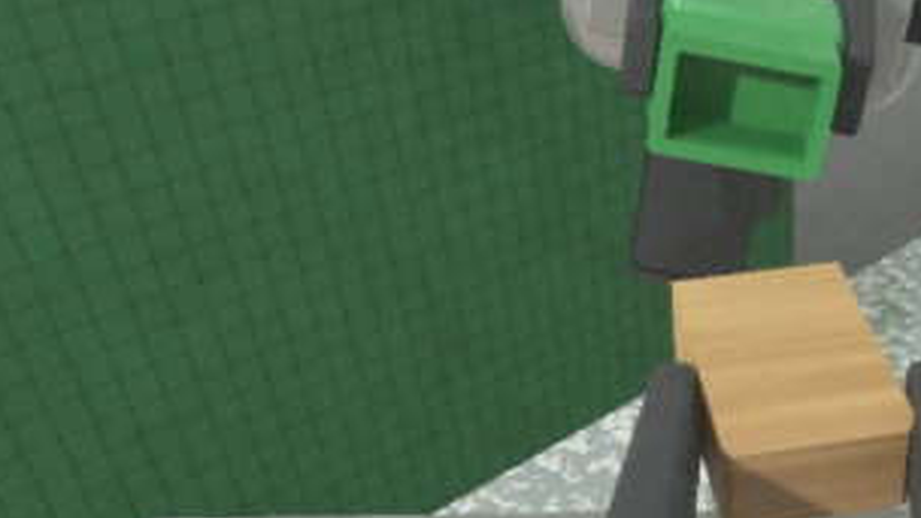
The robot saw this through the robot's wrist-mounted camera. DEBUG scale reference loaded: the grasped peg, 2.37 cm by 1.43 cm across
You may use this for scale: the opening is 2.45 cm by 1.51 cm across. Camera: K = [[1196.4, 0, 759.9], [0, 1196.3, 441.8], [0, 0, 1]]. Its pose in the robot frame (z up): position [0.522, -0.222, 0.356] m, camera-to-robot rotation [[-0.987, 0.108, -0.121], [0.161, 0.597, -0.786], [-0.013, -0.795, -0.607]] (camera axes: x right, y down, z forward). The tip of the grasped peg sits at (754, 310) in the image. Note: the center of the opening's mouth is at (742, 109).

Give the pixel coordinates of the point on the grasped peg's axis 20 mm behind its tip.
(786, 394)
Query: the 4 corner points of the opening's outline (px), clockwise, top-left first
(677, 50), (823, 78), (805, 164), (664, 139)
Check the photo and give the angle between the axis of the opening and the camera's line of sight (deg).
17.5
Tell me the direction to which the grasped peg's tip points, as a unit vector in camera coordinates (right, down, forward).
[-0.22, -0.63, 0.74]
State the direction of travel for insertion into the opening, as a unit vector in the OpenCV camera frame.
[0.01, -0.55, 0.84]
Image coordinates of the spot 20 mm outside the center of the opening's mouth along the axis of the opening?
(740, 149)
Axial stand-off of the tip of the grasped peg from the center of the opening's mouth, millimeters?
44 mm
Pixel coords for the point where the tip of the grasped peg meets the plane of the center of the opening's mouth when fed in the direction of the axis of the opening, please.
(756, 195)
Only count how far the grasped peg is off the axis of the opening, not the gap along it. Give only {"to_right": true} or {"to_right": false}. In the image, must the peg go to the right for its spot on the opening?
{"to_right": false}
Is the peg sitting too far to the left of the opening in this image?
No
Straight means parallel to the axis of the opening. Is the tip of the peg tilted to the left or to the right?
The tip is tilted to the left.
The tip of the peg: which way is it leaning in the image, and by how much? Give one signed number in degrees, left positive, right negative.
13.2°
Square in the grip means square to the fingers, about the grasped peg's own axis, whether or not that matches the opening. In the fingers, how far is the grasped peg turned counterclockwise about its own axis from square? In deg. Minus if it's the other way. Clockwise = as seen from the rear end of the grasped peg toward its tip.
-0.9
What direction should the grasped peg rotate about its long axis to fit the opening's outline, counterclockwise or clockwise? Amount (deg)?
11.2° clockwise
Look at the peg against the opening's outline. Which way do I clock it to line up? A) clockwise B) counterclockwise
A
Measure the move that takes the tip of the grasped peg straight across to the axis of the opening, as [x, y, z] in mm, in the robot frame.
[1.9, -1.5, 15.3]
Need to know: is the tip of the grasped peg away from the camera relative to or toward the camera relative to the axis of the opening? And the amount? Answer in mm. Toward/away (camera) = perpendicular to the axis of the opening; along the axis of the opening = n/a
15 mm away
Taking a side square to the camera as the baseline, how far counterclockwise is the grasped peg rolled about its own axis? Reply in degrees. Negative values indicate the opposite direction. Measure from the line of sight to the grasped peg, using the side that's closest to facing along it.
-17.2
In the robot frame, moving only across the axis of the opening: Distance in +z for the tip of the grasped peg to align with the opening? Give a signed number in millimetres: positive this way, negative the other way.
15
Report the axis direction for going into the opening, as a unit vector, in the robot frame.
[-0.17, -0.98, -0.07]
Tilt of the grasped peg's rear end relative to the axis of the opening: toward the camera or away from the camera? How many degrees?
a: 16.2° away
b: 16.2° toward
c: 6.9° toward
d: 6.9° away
d
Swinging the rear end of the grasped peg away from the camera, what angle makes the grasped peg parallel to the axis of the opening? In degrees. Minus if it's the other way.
-6.9
